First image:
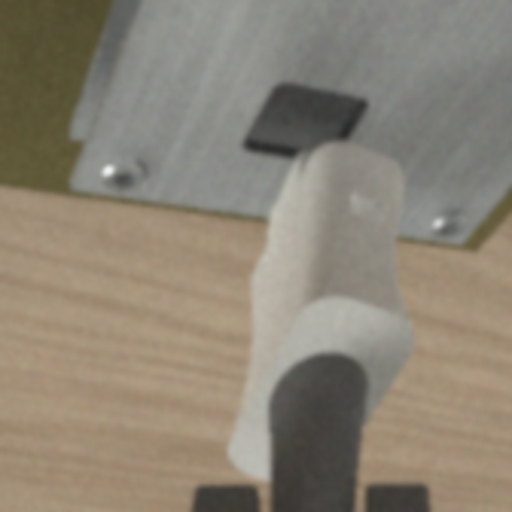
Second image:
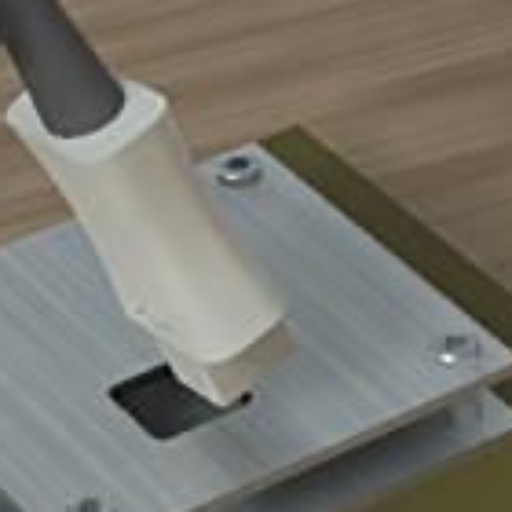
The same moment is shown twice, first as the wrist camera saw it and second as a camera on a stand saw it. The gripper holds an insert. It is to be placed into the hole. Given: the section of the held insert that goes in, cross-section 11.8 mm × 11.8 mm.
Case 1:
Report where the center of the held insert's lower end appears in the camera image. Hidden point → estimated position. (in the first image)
(326, 196)

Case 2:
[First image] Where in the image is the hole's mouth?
(305, 125)

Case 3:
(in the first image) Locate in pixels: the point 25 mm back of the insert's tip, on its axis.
(321, 317)

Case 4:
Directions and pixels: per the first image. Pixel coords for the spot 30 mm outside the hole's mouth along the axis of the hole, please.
(342, 324)

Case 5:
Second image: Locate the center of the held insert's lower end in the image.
(240, 366)

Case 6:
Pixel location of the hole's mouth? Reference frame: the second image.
(179, 395)

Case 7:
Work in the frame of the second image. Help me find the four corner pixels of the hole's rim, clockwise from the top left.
(109, 390), (197, 352), (249, 399), (161, 439)

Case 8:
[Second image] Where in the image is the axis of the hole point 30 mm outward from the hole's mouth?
(151, 181)

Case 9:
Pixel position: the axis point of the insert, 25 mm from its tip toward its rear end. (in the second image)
(139, 199)

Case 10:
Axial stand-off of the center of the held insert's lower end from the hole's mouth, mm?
6 mm

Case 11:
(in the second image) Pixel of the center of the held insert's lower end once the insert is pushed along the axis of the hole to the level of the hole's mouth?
(245, 405)

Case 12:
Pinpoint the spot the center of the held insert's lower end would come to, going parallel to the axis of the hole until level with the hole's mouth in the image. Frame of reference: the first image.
(320, 164)

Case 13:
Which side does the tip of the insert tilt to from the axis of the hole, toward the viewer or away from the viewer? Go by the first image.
away

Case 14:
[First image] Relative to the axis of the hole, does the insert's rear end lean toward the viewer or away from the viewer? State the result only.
toward

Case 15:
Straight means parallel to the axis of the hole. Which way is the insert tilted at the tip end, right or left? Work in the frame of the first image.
Right

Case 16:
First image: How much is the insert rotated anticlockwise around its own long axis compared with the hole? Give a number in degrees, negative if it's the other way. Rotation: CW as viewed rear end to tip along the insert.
0

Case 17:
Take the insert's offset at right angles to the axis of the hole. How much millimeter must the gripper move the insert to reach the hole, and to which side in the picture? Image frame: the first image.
1 mm to the left

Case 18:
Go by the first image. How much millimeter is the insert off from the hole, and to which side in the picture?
1 mm to the right

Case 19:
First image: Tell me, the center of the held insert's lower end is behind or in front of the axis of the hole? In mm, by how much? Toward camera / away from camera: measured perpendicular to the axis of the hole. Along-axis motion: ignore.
8 mm behind

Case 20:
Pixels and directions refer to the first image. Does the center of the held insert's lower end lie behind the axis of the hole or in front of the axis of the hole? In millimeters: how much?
8 mm behind

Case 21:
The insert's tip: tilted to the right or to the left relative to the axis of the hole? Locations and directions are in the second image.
right
